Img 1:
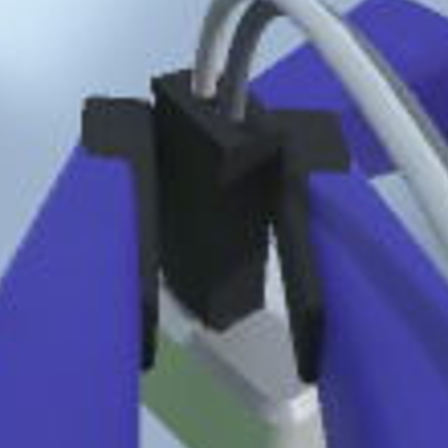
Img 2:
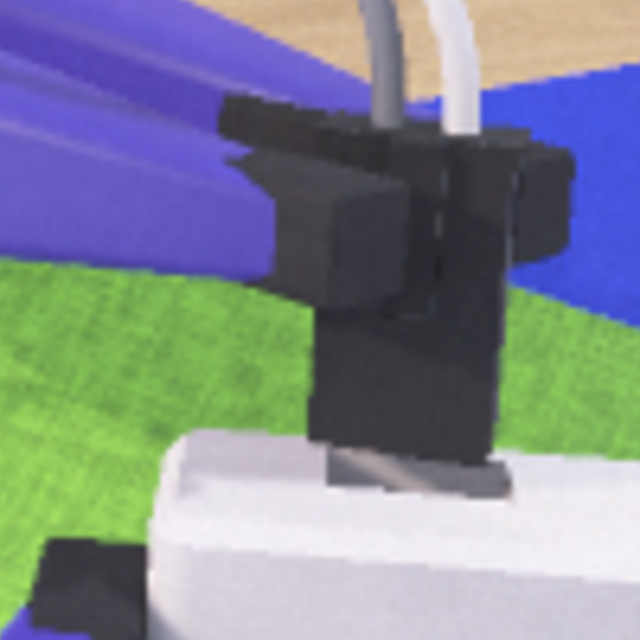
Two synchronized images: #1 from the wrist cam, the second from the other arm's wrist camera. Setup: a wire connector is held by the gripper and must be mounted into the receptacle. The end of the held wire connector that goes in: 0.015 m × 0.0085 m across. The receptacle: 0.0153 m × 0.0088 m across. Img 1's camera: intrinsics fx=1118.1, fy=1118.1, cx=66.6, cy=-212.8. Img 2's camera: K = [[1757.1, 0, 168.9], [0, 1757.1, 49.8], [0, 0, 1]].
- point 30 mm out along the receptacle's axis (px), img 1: (217, 86)
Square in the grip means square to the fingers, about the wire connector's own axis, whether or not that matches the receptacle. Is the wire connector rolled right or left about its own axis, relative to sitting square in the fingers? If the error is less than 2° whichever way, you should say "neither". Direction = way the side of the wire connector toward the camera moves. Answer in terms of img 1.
right
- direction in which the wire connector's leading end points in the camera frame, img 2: [-0.05, 0.99, 0.15]
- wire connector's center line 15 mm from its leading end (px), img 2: (415, 267)
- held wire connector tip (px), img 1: (201, 281)
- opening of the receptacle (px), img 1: (201, 284)
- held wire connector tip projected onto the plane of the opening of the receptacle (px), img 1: (200, 295)
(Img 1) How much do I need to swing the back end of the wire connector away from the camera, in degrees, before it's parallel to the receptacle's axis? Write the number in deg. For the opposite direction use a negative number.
0
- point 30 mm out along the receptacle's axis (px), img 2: (445, 121)
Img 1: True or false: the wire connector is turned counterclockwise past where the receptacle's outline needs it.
False
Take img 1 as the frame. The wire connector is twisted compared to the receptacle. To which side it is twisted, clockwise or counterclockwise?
Clockwise
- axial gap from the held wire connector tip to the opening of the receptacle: 2 mm
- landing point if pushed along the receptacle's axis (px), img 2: (400, 465)
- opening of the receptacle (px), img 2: (419, 473)
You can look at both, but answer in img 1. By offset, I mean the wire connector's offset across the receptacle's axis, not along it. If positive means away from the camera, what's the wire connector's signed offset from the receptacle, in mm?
-2 mm
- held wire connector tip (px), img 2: (402, 439)
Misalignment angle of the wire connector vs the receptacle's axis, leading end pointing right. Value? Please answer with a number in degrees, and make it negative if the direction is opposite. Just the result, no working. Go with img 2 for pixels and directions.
0
